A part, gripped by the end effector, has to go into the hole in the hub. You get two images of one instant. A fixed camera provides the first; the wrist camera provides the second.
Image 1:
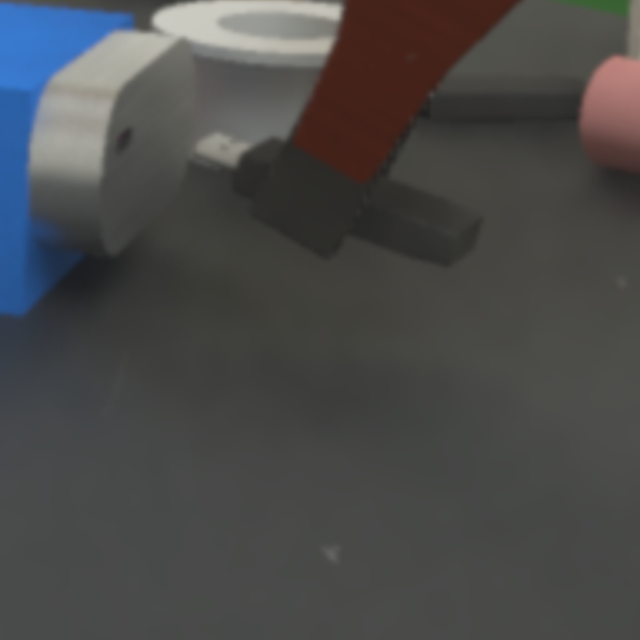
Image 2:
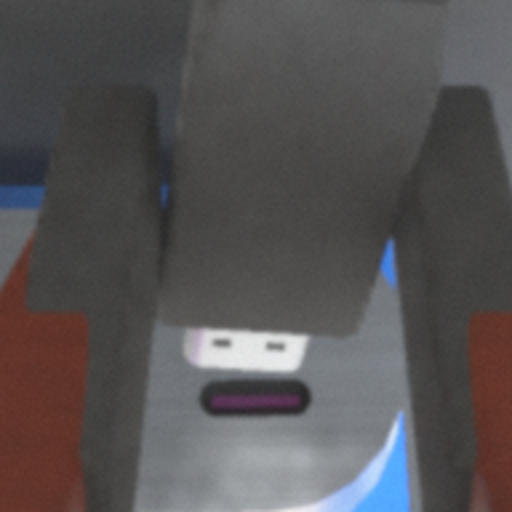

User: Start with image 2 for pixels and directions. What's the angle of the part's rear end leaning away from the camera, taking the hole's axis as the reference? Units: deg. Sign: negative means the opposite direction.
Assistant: 12
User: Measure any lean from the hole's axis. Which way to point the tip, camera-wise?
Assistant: Away from the camera.
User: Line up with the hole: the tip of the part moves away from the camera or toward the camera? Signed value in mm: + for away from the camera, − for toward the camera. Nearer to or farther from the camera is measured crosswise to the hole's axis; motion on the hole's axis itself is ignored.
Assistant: 0.3
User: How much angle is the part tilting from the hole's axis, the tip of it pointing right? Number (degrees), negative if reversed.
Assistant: -9
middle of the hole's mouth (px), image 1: (123, 140)
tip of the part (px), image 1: (204, 145)
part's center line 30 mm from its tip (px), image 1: (409, 221)
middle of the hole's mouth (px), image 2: (255, 397)
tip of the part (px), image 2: (242, 354)
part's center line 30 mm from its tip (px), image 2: (310, 66)
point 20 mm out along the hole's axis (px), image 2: (251, 302)
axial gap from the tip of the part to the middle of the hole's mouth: 11.0 mm
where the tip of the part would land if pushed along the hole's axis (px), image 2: (245, 402)
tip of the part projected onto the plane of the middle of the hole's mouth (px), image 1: (125, 136)
